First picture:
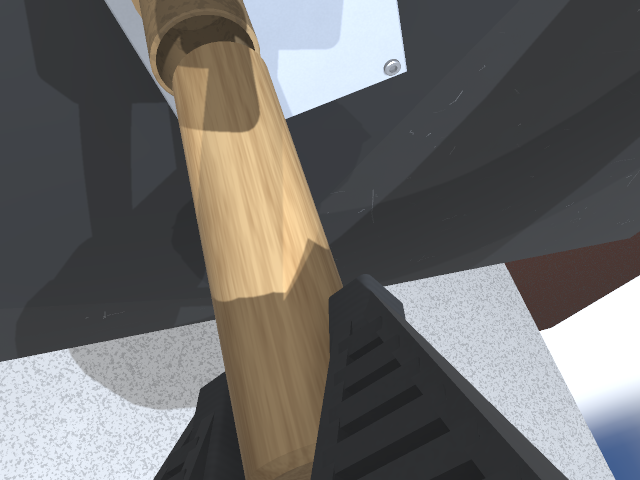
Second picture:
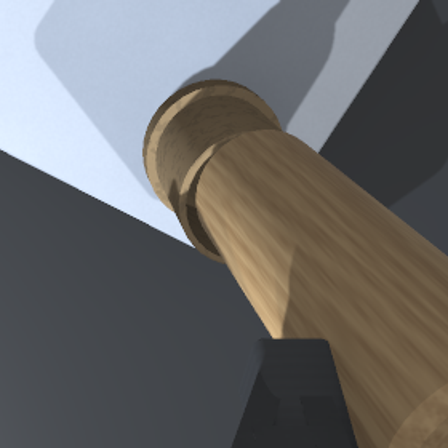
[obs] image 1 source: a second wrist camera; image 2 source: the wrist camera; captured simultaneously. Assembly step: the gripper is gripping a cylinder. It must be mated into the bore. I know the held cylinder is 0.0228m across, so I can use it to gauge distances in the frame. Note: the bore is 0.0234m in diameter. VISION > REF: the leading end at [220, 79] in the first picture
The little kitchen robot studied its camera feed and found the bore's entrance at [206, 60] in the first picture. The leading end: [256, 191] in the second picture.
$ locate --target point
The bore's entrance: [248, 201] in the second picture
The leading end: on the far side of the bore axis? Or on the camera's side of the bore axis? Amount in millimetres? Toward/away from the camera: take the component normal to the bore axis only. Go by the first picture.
far side, 3 mm
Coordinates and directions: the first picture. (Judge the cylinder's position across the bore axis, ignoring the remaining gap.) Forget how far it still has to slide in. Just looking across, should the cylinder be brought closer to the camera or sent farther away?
closer
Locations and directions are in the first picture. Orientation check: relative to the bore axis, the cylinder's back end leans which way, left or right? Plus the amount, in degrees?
left, 0.8°
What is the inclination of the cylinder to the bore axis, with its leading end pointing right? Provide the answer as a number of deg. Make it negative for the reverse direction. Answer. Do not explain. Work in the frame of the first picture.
0.8
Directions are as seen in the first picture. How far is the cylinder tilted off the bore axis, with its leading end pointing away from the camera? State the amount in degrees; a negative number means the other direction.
-1.0
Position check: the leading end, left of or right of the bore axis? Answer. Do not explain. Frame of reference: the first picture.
right
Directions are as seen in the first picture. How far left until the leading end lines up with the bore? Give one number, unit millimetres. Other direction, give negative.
2
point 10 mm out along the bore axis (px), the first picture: [214, 86]
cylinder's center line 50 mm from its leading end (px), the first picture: [264, 245]
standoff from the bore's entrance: 5 mm
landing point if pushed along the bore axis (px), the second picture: [251, 184]
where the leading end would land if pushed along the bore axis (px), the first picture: [217, 68]
